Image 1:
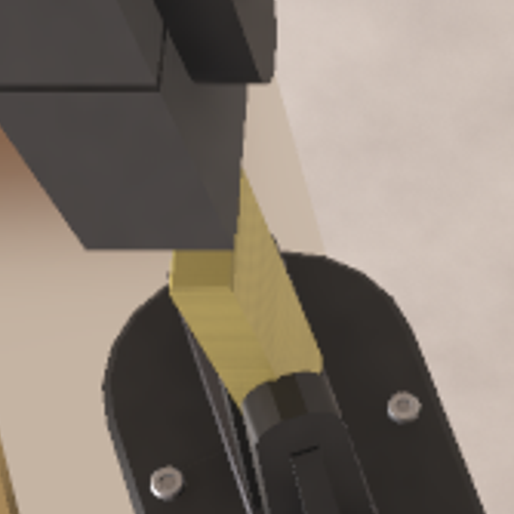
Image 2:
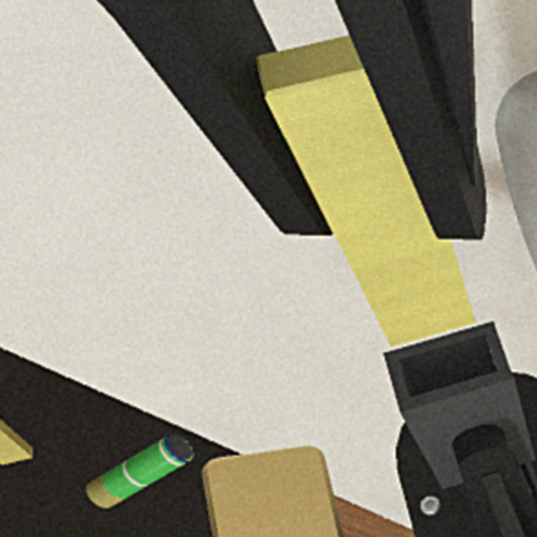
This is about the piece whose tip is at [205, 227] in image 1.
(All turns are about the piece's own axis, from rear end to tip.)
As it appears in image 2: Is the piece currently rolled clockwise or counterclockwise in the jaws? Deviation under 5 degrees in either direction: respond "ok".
counterclockwise
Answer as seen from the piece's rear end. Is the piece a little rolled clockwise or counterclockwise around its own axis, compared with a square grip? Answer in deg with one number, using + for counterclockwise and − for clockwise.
21.5
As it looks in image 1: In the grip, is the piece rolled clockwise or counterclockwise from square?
clockwise
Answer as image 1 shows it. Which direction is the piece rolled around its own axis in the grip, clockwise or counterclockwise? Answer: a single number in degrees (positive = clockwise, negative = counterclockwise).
21.5
